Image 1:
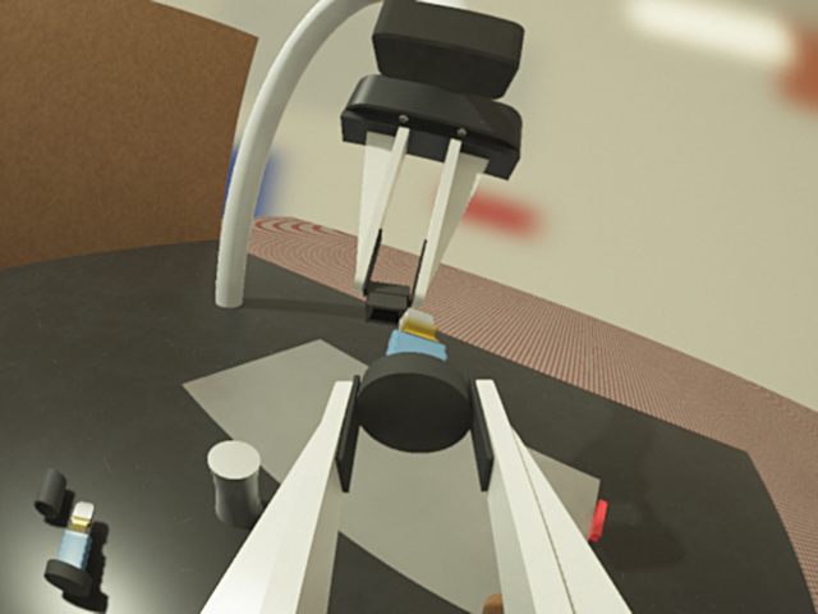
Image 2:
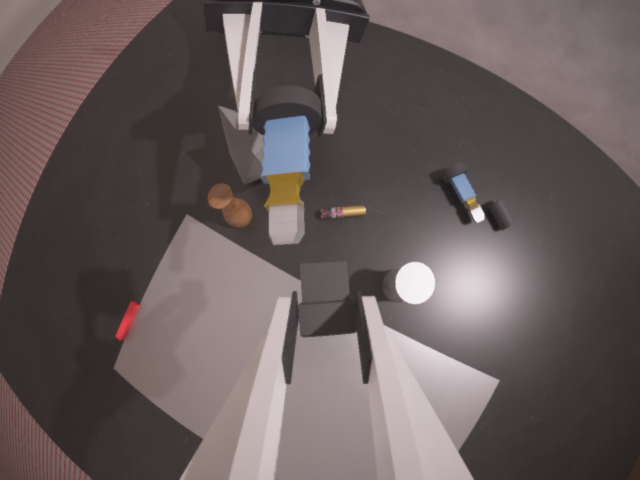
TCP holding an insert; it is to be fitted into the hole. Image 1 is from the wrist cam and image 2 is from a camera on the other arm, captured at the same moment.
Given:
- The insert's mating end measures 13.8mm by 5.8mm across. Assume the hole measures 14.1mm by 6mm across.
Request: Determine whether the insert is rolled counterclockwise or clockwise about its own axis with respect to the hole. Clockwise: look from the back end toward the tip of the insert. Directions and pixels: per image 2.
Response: Clockwise
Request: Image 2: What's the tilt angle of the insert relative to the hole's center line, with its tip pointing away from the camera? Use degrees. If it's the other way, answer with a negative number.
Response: 0
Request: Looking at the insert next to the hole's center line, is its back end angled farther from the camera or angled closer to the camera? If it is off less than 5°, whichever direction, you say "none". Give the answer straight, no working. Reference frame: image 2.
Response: none
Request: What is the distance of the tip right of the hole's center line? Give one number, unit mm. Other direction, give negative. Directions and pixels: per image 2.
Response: -13.6
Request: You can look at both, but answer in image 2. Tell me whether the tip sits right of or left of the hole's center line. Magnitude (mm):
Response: 13.6 mm left
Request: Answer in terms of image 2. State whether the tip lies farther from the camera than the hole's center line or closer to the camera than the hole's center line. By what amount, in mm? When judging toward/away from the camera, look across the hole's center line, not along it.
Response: 5.6 mm closer
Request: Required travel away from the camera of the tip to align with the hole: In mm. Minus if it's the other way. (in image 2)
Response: 5.6
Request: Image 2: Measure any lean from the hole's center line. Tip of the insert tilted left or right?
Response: Left
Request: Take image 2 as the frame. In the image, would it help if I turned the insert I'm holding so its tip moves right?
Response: Yes
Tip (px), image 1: (418, 315)
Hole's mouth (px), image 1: (385, 315)
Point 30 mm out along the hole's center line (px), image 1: (380, 349)
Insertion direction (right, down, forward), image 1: [0.00, -0.38, 0.92]
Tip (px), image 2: (284, 242)
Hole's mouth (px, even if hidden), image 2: (322, 263)
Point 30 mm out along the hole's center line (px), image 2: (317, 191)
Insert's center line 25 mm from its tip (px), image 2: (285, 181)
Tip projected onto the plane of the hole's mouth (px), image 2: (285, 263)
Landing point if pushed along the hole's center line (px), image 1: (418, 308)
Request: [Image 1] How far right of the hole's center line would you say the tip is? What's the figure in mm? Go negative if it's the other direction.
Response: 14.2
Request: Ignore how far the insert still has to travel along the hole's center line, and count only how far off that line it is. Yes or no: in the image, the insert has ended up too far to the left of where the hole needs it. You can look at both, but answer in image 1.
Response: No
